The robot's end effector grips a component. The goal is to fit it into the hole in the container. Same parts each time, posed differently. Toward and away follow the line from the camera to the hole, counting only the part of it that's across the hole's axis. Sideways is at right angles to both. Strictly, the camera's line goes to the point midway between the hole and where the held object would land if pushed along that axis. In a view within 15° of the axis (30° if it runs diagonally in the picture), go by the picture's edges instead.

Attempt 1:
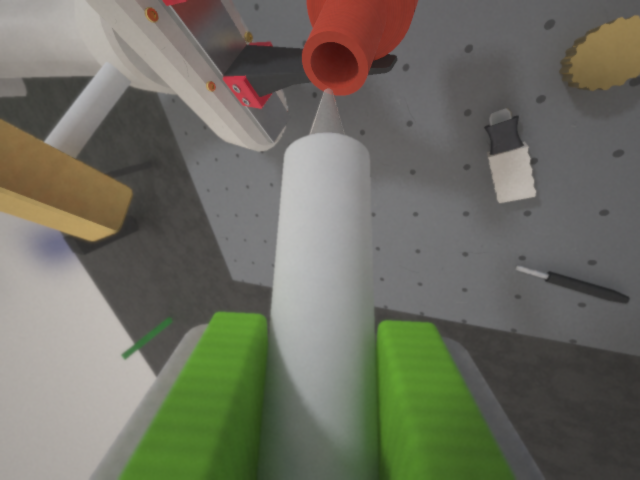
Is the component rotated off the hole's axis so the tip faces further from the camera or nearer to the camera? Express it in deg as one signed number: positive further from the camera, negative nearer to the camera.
+4
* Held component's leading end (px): (328, 92)

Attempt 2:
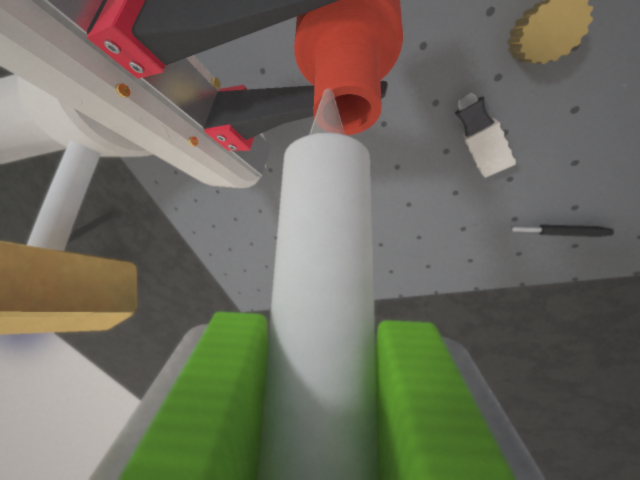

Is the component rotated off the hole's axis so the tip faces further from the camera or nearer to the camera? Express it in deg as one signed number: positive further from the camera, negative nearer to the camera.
0
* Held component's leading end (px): (328, 92)

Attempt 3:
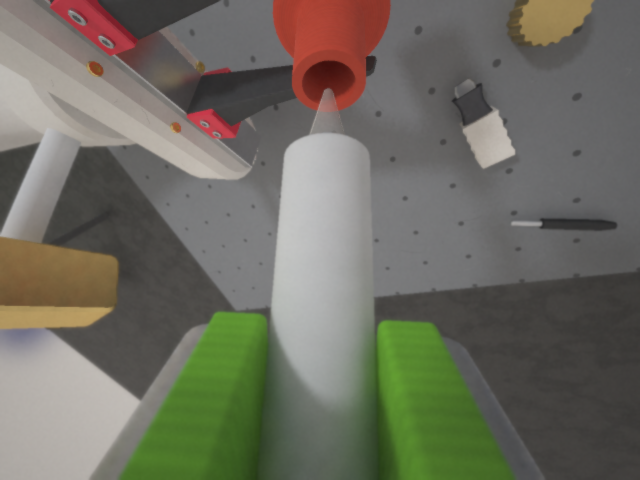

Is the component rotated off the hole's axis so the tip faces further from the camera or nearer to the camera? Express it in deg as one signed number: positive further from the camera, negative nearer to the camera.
0
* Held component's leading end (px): (328, 92)

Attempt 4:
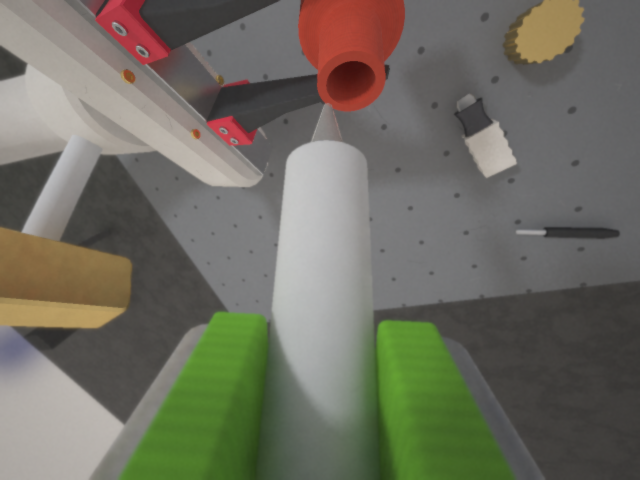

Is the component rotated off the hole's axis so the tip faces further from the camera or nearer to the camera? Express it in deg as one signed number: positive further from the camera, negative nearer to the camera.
0
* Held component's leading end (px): (327, 106)

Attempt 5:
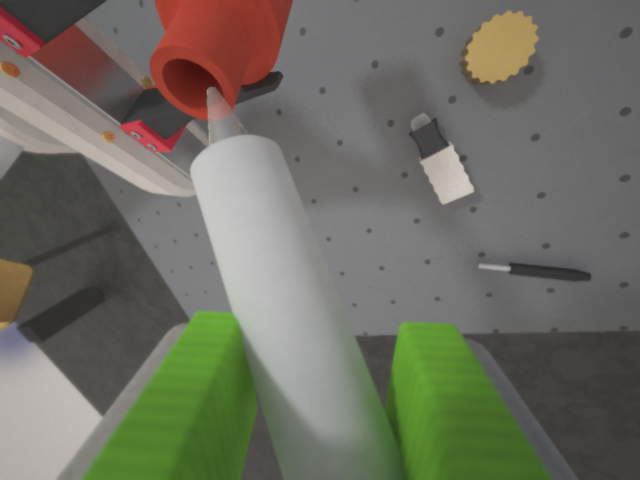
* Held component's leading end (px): (212, 90)

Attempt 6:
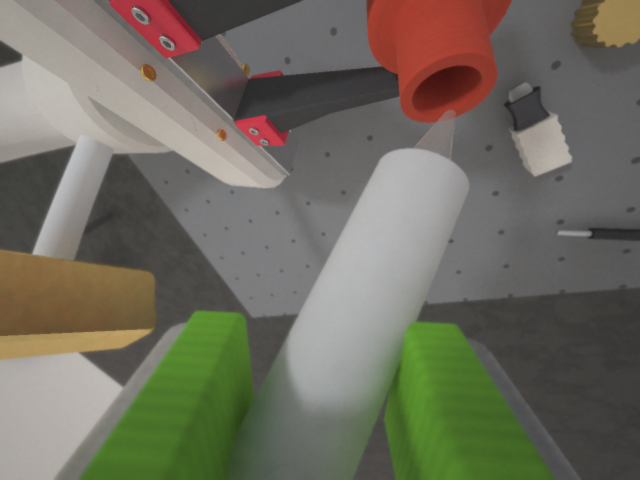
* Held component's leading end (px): (450, 113)

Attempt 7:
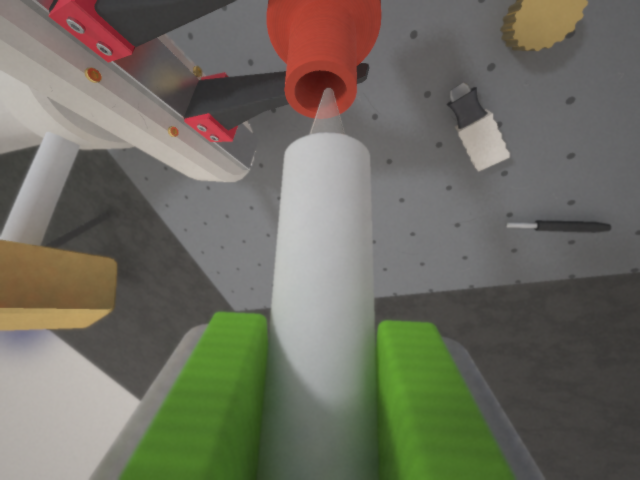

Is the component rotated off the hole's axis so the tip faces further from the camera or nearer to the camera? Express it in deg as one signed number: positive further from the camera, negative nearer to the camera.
0
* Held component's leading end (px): (328, 91)

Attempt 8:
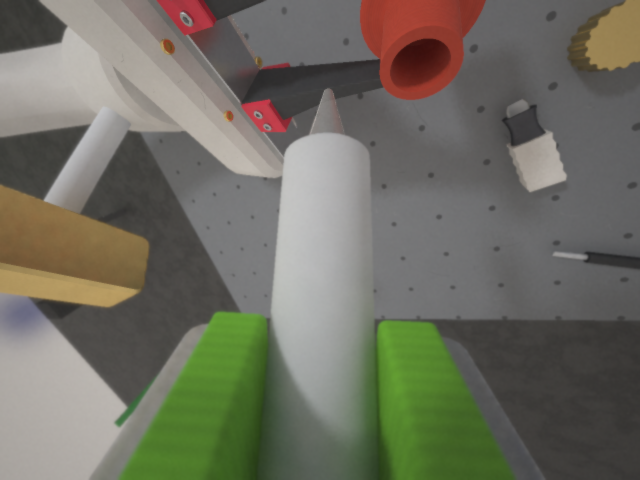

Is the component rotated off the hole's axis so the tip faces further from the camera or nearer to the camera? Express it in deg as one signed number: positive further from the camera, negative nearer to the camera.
-5
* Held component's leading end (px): (328, 92)
